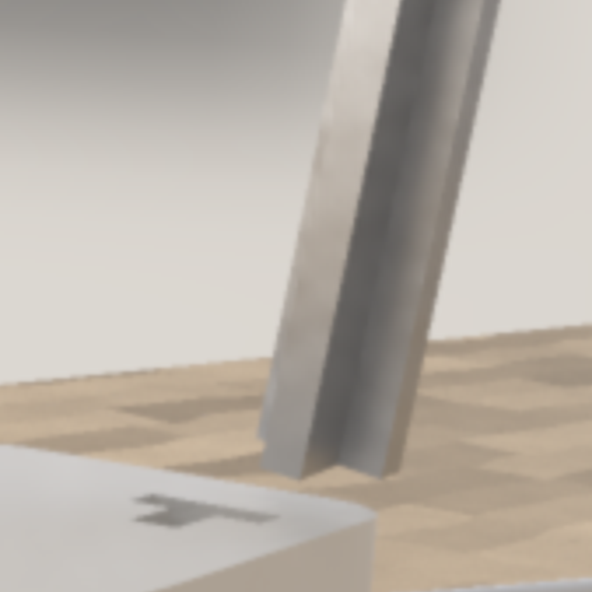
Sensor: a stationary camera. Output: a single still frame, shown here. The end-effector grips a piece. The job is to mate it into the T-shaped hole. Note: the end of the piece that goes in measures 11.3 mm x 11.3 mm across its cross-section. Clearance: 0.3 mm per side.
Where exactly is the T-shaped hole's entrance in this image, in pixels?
[185, 514]

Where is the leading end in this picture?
[308, 462]

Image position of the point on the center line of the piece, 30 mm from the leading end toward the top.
[384, 102]

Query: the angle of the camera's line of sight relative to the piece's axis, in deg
74 degrees

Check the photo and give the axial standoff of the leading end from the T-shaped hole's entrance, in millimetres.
4.7 mm

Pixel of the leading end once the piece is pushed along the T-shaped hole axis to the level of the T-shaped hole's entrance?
[304, 520]

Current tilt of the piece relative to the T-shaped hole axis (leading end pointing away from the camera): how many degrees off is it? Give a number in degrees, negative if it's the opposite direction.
7

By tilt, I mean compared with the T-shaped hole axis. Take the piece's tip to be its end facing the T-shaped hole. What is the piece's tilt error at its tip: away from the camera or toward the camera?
The tip is off by 7° away from the camera.

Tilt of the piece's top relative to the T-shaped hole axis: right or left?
Right

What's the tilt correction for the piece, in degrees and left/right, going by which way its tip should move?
7° right

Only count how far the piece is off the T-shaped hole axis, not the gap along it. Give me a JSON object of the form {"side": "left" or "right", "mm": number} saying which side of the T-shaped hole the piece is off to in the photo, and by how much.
{"side": "right", "mm": 9.5}

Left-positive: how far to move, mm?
9.5 mm
